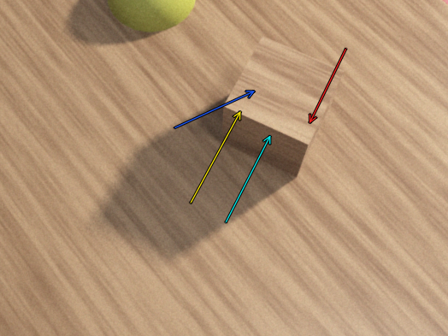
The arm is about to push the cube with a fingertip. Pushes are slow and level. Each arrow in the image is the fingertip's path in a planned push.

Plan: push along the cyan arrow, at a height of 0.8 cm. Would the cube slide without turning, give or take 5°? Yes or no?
Yes
